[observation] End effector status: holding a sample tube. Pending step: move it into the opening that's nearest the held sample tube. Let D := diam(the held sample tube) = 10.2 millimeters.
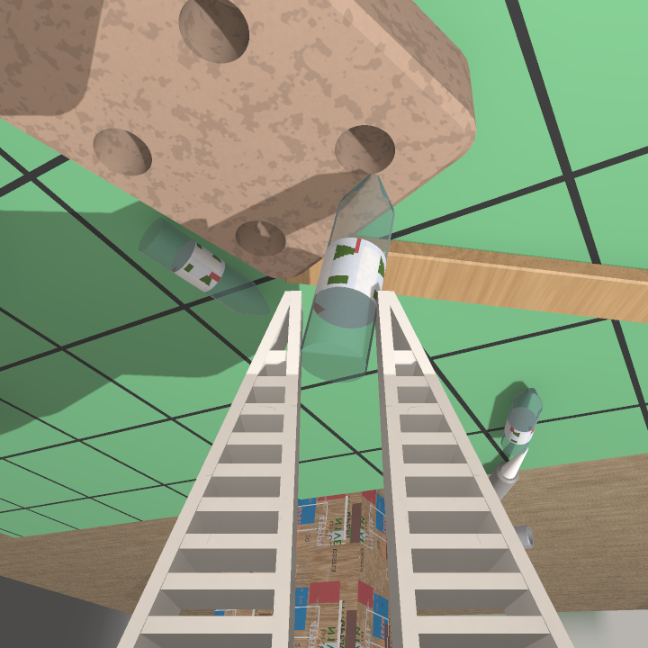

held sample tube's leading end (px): (373, 179)
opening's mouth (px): (364, 151)
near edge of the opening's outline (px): (366, 125)
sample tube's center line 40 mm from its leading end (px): (334, 353)
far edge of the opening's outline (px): (363, 174)
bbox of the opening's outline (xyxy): [334, 125, 395, 174]
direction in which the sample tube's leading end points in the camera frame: [0.19, -0.78, 0.59]
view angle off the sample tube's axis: 39.9°
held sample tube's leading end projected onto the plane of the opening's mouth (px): (373, 171)
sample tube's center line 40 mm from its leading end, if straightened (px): (365, 358)
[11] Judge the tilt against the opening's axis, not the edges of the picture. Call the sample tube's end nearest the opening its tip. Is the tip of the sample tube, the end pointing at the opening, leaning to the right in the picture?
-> Yes
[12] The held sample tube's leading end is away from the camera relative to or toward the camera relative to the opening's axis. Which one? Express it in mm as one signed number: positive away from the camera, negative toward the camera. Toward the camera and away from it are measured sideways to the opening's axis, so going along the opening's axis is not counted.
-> 4.5
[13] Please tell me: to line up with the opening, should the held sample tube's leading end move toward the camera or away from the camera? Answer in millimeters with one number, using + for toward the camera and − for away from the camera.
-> 4.5
